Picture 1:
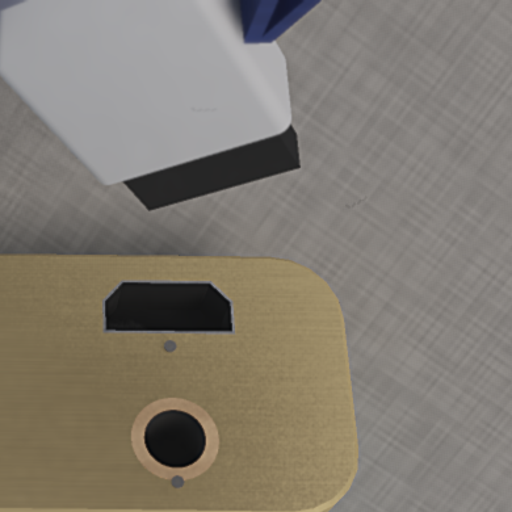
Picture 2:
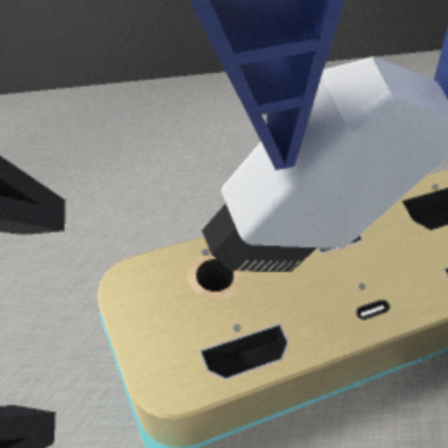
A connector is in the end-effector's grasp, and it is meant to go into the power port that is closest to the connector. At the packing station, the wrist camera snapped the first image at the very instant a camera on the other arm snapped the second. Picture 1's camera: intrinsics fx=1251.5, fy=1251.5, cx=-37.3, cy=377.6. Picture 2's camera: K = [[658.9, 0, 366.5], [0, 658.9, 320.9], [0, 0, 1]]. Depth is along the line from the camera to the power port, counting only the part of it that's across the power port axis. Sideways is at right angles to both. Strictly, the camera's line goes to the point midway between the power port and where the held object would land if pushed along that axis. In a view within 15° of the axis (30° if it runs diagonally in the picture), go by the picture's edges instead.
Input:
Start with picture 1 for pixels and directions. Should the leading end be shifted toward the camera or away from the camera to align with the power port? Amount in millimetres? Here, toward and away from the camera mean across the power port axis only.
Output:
Away, 1.6 mm
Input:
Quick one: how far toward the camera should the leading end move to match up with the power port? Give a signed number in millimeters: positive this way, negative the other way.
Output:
-1.6
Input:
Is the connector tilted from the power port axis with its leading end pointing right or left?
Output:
Right
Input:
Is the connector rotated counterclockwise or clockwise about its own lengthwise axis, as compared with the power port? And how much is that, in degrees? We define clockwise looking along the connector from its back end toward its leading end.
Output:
0°
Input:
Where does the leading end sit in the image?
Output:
(221, 163)
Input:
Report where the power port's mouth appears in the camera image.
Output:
(167, 306)
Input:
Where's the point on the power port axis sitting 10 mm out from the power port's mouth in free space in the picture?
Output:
(177, 279)
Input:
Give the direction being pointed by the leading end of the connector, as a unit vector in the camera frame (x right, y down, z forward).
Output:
[0.53, 0.35, 0.77]
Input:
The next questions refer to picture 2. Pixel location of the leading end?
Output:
(254, 253)
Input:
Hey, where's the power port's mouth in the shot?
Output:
(247, 353)
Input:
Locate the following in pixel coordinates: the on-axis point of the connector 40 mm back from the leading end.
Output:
(398, 107)
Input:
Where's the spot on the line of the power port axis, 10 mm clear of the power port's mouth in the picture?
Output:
(249, 337)
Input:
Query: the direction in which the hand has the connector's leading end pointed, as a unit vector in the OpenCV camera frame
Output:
[-0.65, 0.49, 0.58]
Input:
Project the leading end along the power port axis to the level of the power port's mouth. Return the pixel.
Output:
(245, 347)
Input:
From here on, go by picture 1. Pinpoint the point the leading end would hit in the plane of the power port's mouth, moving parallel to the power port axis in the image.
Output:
(167, 315)
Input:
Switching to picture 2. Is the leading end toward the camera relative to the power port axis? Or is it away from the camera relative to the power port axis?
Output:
Away
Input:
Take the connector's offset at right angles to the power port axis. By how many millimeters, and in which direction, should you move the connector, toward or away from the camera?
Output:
1.5 mm toward the camera
